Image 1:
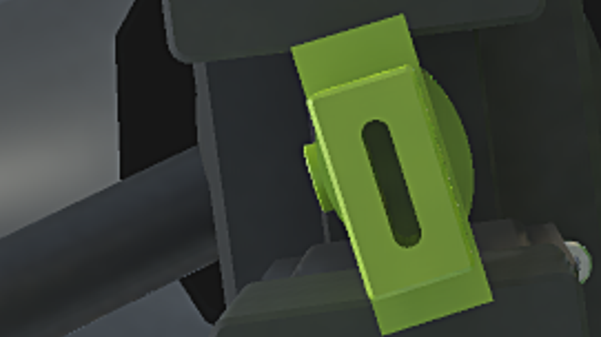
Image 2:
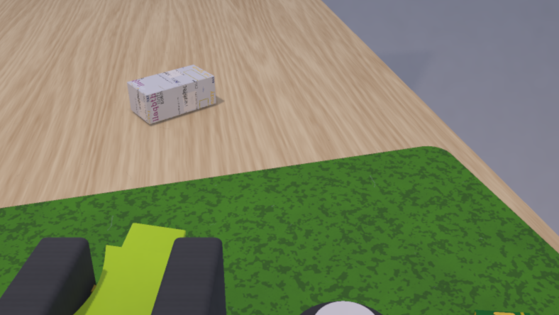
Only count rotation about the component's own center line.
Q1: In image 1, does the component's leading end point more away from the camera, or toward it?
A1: toward
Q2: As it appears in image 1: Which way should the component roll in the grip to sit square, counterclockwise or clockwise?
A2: clockwise
